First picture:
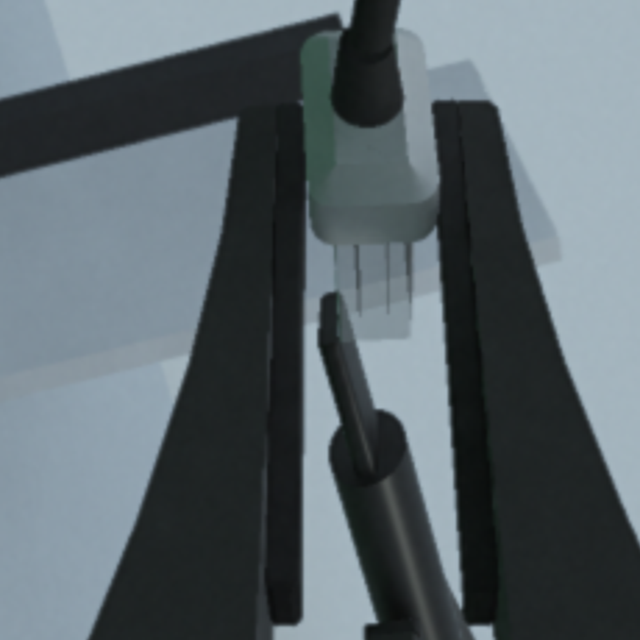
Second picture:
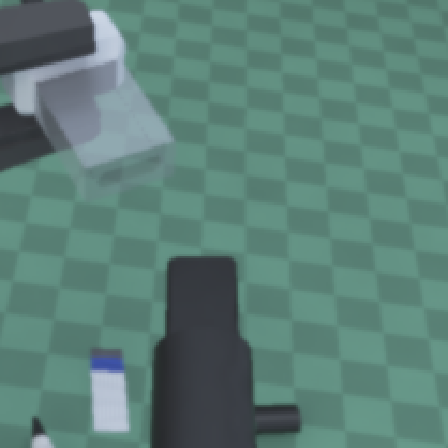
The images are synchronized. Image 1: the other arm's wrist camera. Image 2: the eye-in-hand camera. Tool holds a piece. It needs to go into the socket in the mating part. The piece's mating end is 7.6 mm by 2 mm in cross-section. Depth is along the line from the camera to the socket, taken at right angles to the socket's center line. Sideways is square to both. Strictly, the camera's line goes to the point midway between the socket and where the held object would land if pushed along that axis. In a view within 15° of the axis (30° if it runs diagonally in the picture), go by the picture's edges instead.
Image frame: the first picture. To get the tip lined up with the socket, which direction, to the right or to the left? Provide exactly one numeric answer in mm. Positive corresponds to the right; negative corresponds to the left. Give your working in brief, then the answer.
Tip at [329, 317], socket at [370, 274]
Gap along the axis ≈ 12.5 mm
Pushed straight in, it lands at [325, 243]
Its miss has a component of 44.5 px to the left
Scale that way ≈ 12.79 px/mm
Offset = 44.5 / 12.79 = 3.5 mm
=> 3.5
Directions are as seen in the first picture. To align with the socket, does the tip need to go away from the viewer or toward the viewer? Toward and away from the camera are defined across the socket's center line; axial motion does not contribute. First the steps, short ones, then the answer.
The first picture: tip at [329, 317], socket at [370, 274]
The second picture: tip at [201, 263], socket at [130, 172]
Let g be the gap along the axis, d the offset away from the first picture's camera, and s the offset to the right in the first picture
s ≈ -3.5 mm
In the first picture it looks 3.6 mm out along the axis: 0.48 g - 0.88 d - 0.03 s = 3.6
In the second picture it looks 12.4 mm out along the axis: 0.78 g + 0.23 d - 0.58 s = 12.4
Solving: g = 12.5 mm, d = 2.8 mm
=> toward
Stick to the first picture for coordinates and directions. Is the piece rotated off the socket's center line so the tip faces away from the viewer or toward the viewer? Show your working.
Tip at [329, 317]
30 mm back along its center line: [405, 580]
If it were straight, that would be at [338, 457]
The difference has a component of 139.3 px toward the viewer
At about 10.45 px/mm, that's 139.3 / 10.45 = 13.3 mm
Its tail end leans asin(13.3 / 30) = 26° that way, so its tip points away from the viewer
=> away
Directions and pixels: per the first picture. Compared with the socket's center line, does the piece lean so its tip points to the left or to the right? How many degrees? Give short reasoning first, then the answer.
Tip at [329, 317]
30 mm back along its center line: [405, 580]
If it were straight, that would be at [338, 457]
The difference has a component of 60.7 px to the right
At about 10.45 px/mm, that's 60.7 / 10.45 = 5.8 mm
Its tail end leans asin(5.8 / 30) = 11° that way, so its tip points to the left
=> 11° left
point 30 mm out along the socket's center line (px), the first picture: [374, 432]
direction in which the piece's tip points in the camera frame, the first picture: [-0.25, -0.90, -0.36]
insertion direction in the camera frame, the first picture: [-0.07, -0.65, -0.76]
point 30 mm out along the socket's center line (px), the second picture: [257, 376]
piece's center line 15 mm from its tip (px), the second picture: [202, 359]
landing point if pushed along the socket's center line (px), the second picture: [152, 185]
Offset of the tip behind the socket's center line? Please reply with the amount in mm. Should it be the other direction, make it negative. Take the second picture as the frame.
4.3
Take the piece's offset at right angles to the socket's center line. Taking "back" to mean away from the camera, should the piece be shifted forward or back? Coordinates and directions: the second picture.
forward
